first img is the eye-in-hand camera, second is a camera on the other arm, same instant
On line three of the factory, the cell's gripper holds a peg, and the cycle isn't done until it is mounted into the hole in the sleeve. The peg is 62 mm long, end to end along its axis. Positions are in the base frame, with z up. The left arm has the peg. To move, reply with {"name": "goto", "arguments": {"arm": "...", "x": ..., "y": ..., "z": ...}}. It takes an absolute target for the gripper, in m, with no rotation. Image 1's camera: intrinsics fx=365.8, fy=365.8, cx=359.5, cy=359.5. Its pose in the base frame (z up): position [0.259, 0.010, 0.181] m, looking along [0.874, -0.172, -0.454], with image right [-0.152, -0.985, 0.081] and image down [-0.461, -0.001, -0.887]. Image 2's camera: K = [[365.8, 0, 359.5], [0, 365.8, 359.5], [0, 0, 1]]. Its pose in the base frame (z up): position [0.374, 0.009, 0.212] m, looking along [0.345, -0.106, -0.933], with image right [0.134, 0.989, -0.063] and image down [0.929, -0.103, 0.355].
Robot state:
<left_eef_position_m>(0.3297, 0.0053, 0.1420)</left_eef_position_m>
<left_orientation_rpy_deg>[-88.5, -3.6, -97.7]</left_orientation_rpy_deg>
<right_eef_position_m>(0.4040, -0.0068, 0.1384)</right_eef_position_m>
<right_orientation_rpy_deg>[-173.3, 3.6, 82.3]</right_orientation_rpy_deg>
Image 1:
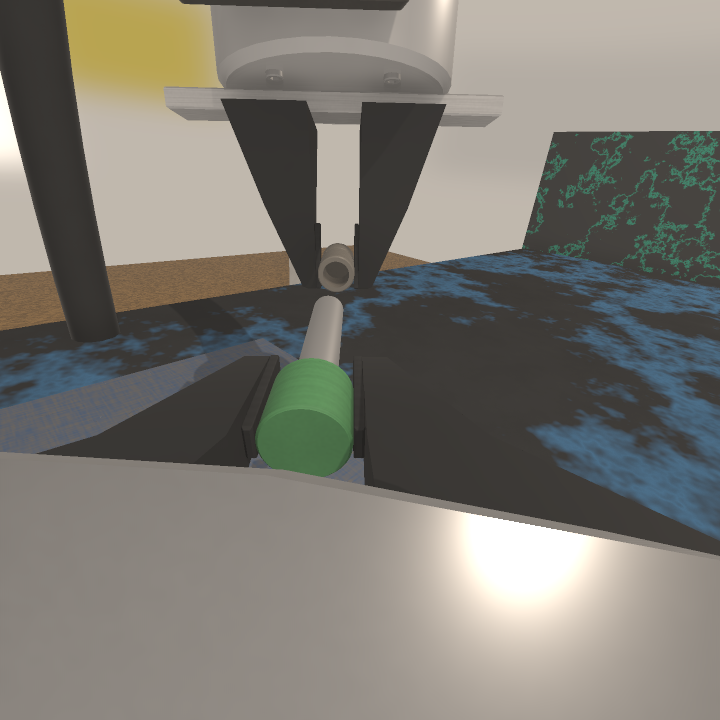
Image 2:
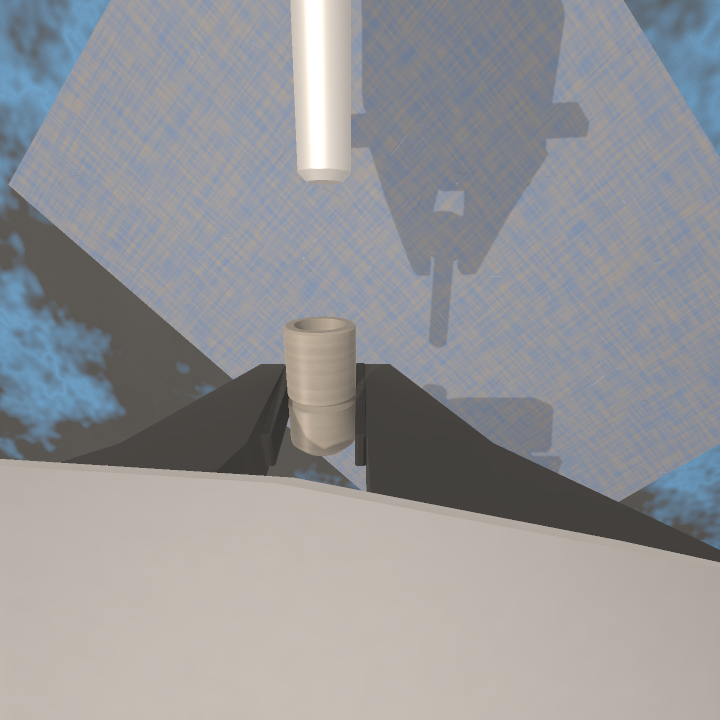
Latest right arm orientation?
[-173.3, 3.6, 82.3]
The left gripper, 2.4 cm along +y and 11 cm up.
{"name": "goto", "arguments": {"arm": "left", "x": 0.3297, "y": 0.0293, "z": 0.2520}}
